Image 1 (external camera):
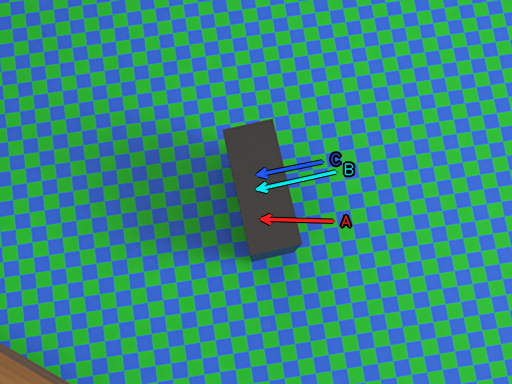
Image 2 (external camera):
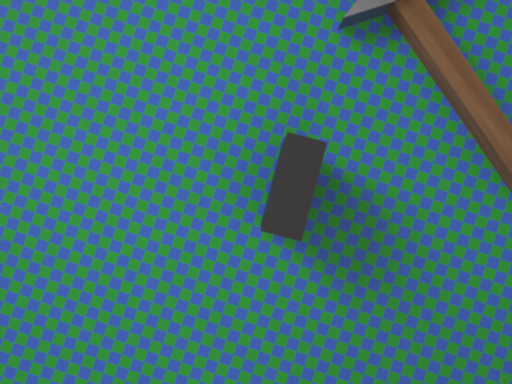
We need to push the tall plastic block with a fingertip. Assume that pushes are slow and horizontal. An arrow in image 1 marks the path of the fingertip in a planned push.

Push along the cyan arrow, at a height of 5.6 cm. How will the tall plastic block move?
It starts to tip over.
